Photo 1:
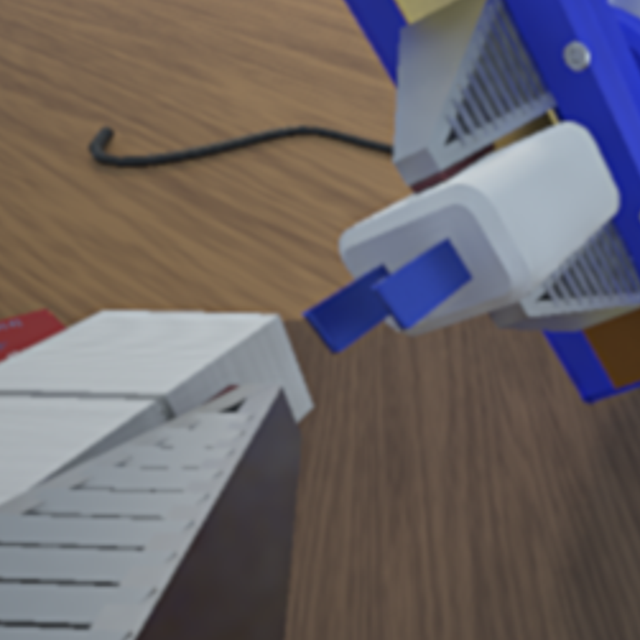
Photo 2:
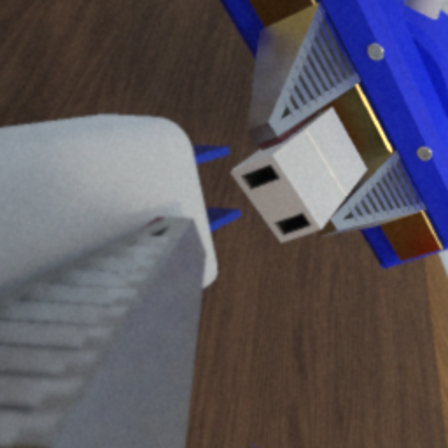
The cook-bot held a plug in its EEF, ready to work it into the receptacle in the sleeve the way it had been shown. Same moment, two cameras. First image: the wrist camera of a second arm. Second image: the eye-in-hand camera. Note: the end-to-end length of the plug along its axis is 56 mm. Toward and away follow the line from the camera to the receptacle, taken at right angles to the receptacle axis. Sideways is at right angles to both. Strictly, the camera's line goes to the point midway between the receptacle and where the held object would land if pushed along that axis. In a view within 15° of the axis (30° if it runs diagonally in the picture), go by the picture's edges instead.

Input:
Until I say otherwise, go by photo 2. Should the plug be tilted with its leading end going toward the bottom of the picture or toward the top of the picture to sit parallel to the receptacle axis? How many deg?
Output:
9 degrees up
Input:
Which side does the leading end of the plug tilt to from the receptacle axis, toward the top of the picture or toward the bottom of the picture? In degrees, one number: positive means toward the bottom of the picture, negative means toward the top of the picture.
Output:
9
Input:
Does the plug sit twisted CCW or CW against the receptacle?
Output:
It sits twisted 22° CW.
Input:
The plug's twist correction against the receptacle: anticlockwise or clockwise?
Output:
The twist correction is anticlockwise.
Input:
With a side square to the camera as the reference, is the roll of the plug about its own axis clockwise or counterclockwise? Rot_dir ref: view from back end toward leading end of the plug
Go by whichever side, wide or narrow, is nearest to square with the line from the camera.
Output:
clockwise
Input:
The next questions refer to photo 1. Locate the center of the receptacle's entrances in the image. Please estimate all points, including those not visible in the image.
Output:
[212, 360]
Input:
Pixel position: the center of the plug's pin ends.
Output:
[353, 322]
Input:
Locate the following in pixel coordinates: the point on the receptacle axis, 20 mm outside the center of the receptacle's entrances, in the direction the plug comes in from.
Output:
[308, 293]
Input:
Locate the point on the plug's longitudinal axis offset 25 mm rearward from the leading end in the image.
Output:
[457, 249]
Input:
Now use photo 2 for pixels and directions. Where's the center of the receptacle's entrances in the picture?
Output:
[276, 201]
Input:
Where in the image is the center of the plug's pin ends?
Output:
[220, 180]
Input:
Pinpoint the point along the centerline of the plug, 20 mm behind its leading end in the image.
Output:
[147, 209]
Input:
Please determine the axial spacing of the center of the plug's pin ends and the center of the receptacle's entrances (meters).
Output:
0.011
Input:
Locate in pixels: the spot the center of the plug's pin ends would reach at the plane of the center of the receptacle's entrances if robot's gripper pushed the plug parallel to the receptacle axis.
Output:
[248, 160]
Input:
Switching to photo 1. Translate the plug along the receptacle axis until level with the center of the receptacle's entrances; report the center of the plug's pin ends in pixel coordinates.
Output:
[304, 363]
